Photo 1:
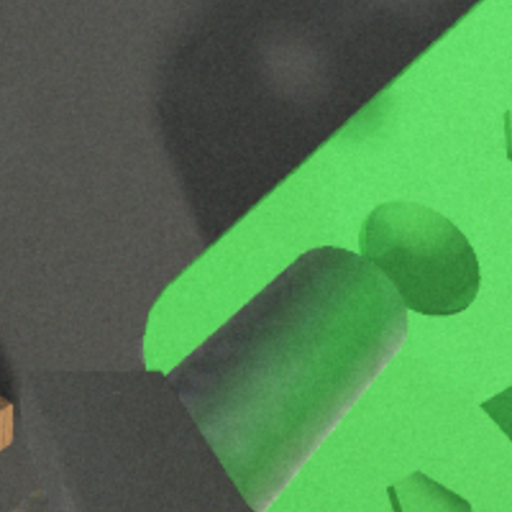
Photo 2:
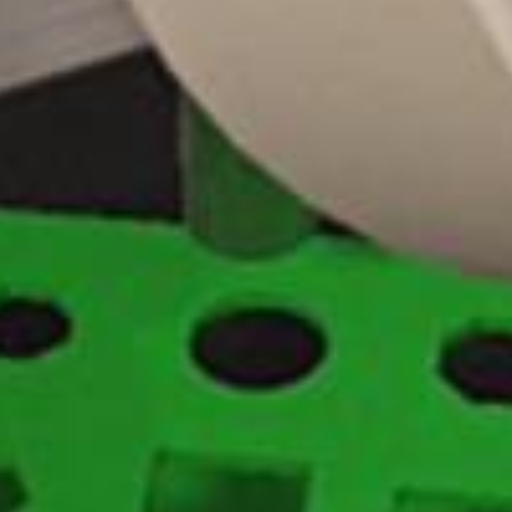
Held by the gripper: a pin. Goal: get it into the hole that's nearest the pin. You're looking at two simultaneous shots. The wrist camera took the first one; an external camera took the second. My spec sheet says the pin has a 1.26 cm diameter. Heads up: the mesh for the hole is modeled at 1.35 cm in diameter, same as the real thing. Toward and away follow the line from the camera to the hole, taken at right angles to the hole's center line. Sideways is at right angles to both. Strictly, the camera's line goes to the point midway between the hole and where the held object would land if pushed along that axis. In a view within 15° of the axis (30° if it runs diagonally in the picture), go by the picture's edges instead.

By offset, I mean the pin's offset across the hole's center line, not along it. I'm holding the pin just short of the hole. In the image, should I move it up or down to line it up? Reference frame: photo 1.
down

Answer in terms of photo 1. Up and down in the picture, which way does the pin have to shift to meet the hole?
Down

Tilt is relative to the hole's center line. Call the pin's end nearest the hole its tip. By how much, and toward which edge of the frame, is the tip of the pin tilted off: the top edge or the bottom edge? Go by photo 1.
4° toward the top edge

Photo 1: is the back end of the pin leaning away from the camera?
no

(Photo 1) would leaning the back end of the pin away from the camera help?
yes
